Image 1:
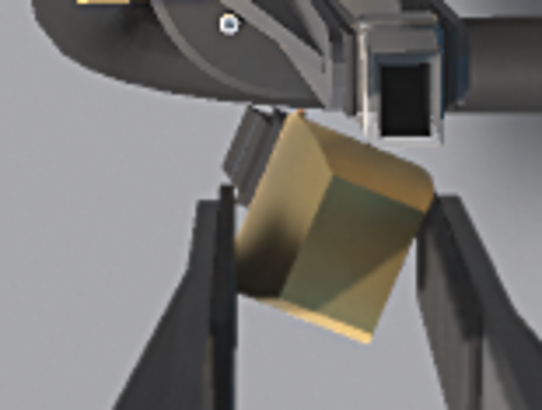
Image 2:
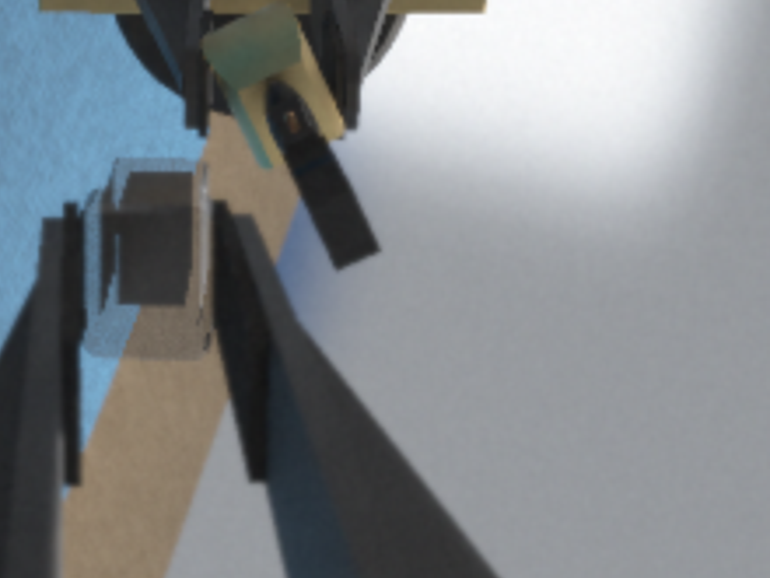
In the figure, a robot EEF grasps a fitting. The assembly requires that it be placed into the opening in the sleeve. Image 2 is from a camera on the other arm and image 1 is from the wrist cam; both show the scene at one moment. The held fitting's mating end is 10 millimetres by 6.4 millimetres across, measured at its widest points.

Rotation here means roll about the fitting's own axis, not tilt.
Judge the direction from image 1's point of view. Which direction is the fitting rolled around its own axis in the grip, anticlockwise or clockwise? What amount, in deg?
Clockwise, 25°

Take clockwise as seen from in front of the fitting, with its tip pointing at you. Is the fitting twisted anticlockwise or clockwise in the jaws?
Anticlockwise
